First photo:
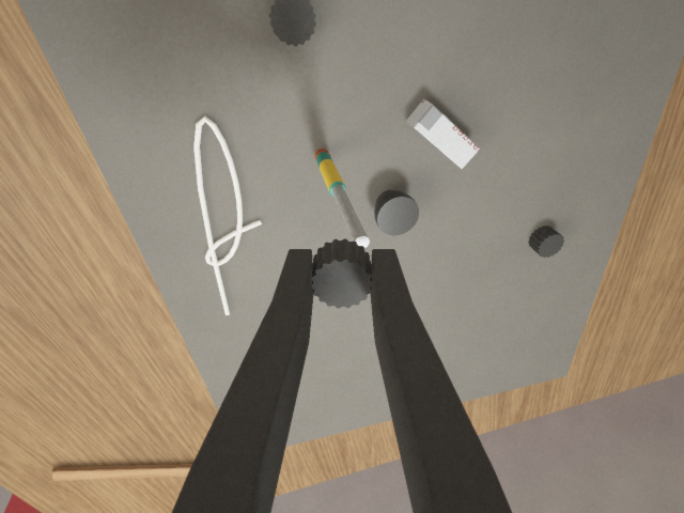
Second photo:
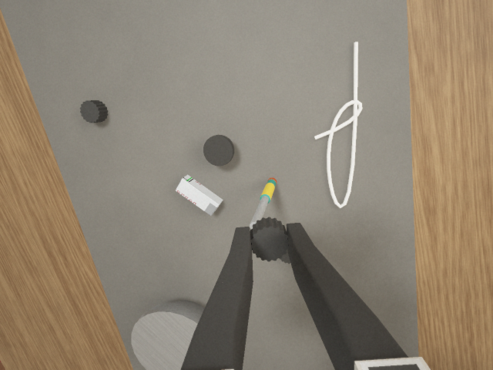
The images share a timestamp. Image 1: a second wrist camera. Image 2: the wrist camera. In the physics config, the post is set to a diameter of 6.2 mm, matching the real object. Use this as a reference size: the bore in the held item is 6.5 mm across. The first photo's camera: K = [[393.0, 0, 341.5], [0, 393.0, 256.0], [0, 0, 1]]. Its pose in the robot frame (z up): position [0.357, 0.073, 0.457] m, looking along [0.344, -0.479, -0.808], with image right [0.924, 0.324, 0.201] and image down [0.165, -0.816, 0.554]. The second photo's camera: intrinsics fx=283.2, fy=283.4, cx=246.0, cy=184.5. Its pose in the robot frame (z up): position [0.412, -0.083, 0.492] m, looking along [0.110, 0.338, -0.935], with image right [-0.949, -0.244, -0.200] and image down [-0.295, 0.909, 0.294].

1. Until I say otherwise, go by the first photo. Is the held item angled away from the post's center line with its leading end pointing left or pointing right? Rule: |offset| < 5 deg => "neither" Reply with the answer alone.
Right
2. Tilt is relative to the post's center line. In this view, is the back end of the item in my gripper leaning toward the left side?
Yes
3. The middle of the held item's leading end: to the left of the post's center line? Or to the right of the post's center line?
Left
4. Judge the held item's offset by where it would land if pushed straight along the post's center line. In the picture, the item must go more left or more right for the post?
More right
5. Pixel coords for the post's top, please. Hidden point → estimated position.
(362, 242)
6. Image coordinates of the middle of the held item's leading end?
(341, 263)
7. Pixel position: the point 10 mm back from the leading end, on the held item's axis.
(341, 279)
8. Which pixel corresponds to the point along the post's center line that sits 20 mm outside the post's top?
(375, 271)
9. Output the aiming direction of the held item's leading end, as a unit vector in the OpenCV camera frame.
[0.00, -0.57, 0.82]
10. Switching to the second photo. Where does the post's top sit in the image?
(254, 226)
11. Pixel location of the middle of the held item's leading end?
(268, 233)
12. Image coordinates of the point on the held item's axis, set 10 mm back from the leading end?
(269, 241)
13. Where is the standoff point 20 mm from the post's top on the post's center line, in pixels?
(248, 240)
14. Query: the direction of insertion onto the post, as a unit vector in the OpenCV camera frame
[0.20, -0.29, 0.93]
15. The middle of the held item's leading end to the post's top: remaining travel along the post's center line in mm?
12 mm
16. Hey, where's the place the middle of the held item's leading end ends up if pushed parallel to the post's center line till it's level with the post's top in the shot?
(270, 225)
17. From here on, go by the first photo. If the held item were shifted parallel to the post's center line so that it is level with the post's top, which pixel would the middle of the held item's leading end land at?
(336, 246)
